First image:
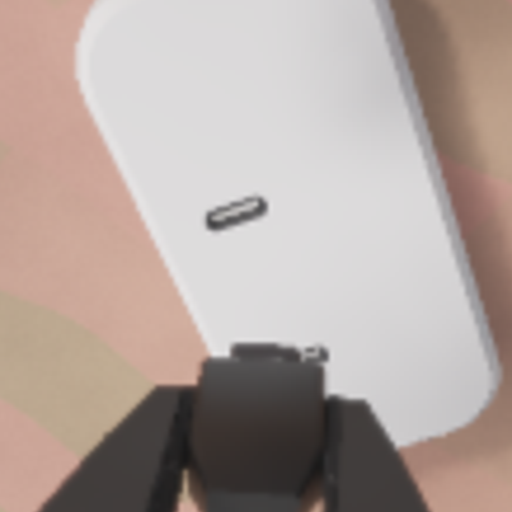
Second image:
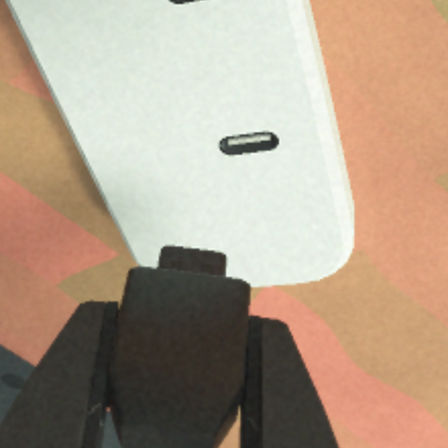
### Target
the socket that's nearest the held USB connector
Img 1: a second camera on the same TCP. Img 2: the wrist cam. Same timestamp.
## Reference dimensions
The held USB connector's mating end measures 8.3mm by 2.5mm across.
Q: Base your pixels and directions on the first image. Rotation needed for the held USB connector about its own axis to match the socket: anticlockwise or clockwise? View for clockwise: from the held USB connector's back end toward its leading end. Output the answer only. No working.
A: Anticlockwise
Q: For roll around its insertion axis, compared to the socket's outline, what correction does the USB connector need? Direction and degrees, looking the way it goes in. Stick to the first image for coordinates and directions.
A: Counterclockwise 22°
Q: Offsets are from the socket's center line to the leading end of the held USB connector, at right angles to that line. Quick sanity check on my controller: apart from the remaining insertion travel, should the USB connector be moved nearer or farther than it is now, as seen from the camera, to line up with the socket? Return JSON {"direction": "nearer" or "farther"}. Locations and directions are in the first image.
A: {"direction": "nearer"}
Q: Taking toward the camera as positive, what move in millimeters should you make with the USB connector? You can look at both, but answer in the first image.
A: 3.4 mm
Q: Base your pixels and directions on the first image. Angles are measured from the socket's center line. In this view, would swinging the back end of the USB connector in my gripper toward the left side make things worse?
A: Yes
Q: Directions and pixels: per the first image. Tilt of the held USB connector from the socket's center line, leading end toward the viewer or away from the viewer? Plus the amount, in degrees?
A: 2 deg toward
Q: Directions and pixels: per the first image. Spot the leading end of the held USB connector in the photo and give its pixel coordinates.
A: [265, 350]
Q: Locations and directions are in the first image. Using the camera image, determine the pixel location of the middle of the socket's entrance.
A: [235, 213]
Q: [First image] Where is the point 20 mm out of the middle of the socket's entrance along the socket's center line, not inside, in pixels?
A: [235, 288]
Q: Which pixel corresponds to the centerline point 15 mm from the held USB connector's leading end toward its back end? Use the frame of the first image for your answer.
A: [258, 432]
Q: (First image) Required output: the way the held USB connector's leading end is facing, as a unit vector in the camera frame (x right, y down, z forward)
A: [0.03, -0.59, 0.81]
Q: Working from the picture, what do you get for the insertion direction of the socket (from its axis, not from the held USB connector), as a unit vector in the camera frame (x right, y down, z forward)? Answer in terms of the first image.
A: [-0.03, -0.57, 0.82]
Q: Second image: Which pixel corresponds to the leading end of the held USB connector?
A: [194, 254]
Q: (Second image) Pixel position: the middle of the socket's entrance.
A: [248, 143]
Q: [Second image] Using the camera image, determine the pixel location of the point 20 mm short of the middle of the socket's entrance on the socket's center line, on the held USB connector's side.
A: [229, 229]
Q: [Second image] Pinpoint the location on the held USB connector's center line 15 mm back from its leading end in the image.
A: [180, 348]
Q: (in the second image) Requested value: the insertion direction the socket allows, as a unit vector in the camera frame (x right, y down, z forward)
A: [0.11, -0.83, 0.55]
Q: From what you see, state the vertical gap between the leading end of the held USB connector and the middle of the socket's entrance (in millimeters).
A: 28.8
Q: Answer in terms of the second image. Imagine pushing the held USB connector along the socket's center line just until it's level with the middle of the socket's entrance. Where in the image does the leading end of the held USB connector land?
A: [228, 122]
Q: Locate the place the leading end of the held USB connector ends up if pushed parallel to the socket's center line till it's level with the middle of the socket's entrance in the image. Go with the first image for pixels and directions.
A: [260, 234]
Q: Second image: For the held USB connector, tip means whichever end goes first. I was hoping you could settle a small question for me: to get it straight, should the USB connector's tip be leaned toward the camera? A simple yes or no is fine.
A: Yes
